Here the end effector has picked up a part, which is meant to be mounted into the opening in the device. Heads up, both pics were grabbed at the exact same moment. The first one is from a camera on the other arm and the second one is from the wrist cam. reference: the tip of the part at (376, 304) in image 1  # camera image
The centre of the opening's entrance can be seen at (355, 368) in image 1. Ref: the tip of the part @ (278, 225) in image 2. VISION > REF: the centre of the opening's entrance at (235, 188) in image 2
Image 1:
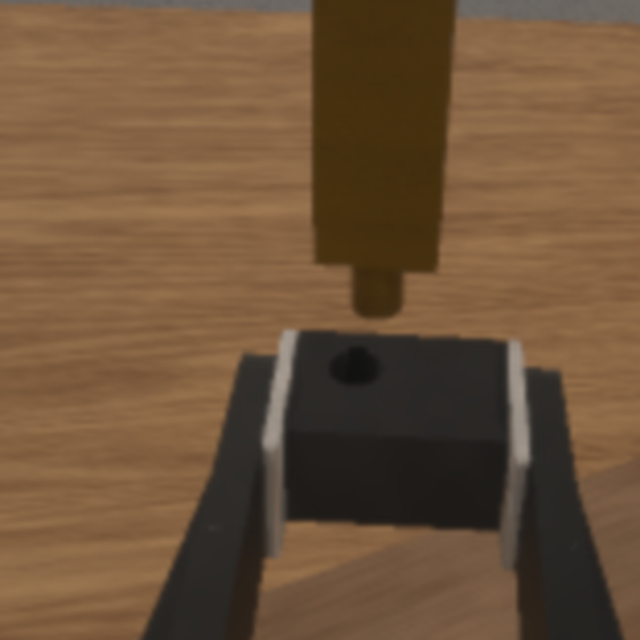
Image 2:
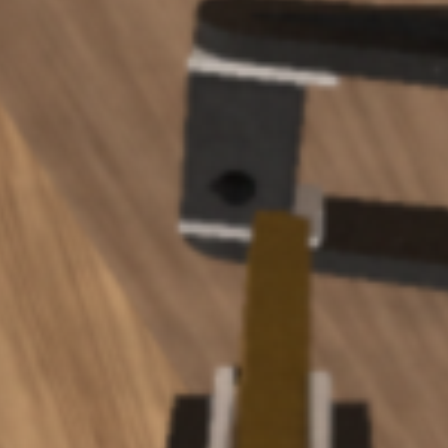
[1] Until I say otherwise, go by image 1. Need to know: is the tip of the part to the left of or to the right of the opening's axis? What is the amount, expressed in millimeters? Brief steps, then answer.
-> Leading end at (376, 304), opening at (355, 368)
Gap along the axis ≈ 14.0 mm
Pushed straight in, it lands at (373, 407)
Its miss has a component of 18.8 px to the right
Scale that way ≈ 9.13 px/mm
Offset = 18.8 / 9.13 = 2.1 mm
Answer: 2.1 mm right

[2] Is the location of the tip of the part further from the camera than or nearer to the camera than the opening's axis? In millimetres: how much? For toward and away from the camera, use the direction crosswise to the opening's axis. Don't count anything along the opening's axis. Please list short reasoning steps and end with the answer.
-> Image 1: leading end at (376, 304), opening at (355, 368)
Image 2: leading end at (278, 225), opening at (235, 188)
Let g be the gap along the axis, d the offset away from image 1's camera, and s the offset to the right in image 1
s ≈ 2.1 mm
In image 1 it looks 6.4 mm out along the axis: 0.76 g + 0.65 d - 0.01 s = 6.4
In image 2 it looks 6.3 mm across the axis (right is positive): -1.0 d - 0.05 s = 6.3
Solving: g = 13.9 mm, d = -6.4 mm
Answer: 6.4 mm nearer

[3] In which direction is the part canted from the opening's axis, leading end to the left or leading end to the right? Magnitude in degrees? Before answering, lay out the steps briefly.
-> Leading end at (376, 304)
30 mm back along its center line: (385, 26)
If it were straight, that would be at (385, 26)
The difference has a component of 0.0 px to the right
At about 11.76 px/mm, that's 0.0 / 11.76 = 0.0 mm
Its tail end leans asin(0.0 / 30) = 0° that way
Answer: 0°

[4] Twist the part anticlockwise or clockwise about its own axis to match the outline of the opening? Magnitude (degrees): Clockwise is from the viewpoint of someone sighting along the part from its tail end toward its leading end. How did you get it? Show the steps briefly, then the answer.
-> Across its leading end, its midline runs from (350, 302) to (403, 306)
Matched to the opening, that would run from (350, 303) to (403, 306)
So it's rolled about 2° clockwise
Answer: 2° anticlockwise
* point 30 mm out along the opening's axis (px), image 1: (360, 132)
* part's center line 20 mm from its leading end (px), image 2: (275, 305)
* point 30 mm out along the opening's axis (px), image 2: (225, 299)
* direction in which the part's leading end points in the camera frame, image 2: [0.03, -0.58, 0.82]
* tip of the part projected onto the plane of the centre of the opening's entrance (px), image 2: (280, 178)
